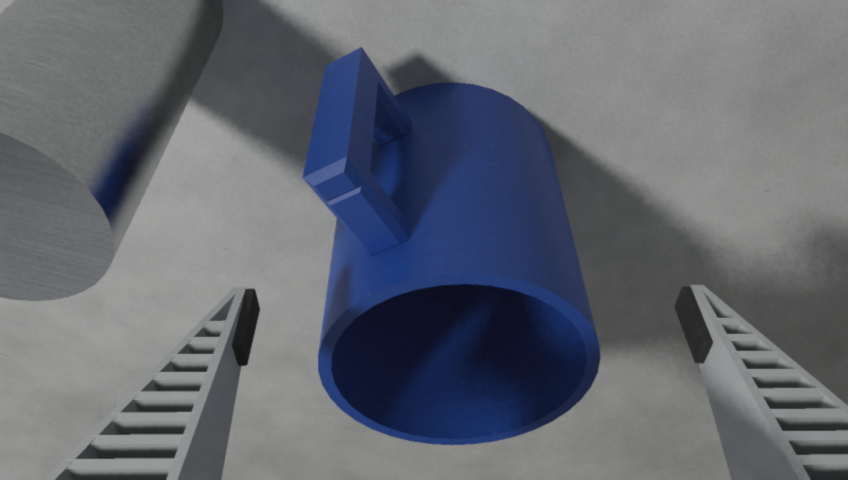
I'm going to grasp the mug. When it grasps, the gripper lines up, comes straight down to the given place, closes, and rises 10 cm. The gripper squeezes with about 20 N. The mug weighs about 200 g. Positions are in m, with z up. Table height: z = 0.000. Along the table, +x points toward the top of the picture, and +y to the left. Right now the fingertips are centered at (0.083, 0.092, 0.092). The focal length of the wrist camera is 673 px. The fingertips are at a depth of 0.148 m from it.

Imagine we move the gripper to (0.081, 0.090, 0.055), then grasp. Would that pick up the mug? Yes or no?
Yes

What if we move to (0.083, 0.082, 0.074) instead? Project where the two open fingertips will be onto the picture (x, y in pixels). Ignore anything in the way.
(313, 240) and (696, 238)

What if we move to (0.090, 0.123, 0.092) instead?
(105, 276) and (539, 274)

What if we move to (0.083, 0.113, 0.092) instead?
(161, 298) and (581, 296)

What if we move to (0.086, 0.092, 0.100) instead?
(249, 315) and (690, 313)
